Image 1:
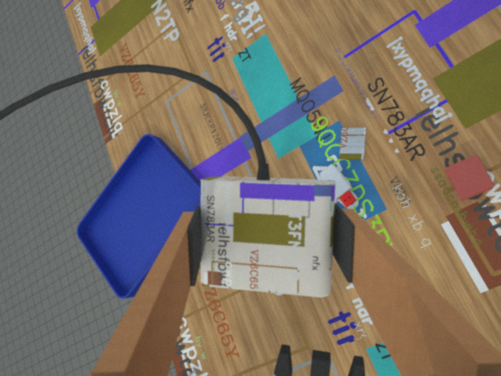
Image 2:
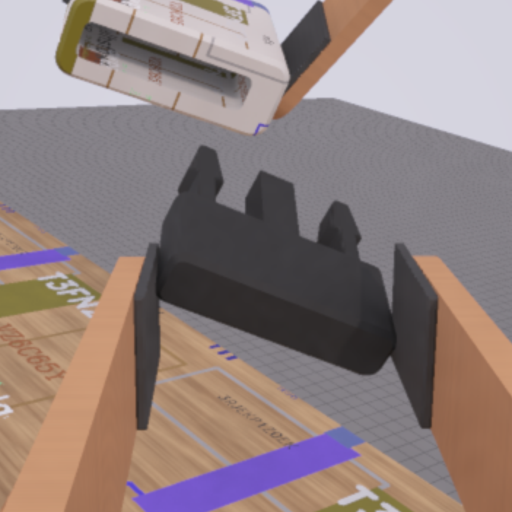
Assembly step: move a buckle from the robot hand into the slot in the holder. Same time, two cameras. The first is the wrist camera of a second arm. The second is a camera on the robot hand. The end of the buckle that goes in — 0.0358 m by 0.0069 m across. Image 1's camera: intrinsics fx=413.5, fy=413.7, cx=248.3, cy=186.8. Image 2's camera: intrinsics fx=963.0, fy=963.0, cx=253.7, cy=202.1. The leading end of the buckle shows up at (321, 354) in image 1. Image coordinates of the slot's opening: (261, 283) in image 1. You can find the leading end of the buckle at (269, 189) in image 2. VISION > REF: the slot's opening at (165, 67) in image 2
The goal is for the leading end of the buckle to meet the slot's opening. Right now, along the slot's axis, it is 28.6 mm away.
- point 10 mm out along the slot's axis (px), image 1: (261, 308)
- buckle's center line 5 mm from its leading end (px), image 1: (320, 366)
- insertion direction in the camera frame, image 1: [0.01, -0.99, -0.11]
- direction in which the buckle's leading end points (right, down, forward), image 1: [0.07, -0.99, -0.15]
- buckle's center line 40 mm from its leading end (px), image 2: (278, 312)
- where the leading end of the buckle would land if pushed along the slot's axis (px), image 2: (255, 127)
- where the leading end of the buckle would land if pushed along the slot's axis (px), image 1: (324, 283)
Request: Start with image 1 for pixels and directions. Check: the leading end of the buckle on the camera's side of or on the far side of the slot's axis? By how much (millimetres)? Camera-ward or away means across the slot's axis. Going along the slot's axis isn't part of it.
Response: far side, 3.4 mm
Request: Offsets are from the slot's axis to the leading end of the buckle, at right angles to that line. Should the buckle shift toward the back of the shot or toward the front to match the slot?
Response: Toward the front
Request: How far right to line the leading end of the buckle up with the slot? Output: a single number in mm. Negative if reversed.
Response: -23.8
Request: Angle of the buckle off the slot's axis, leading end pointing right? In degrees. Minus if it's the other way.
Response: 3
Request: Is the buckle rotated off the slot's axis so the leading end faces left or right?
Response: right
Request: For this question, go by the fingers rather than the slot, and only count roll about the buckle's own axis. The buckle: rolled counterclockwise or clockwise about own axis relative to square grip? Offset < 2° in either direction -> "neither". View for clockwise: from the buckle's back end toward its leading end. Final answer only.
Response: clockwise
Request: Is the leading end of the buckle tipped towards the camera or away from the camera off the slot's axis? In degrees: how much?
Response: towards, 2°
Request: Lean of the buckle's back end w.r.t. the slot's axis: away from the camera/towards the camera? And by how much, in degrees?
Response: away, 2°
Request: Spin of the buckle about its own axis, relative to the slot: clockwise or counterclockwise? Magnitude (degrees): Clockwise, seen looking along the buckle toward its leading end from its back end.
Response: clockwise, 3°
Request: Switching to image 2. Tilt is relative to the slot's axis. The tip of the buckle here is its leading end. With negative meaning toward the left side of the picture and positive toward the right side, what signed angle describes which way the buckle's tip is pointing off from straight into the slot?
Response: +4°
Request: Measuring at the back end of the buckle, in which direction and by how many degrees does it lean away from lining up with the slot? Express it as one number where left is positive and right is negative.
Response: +4°
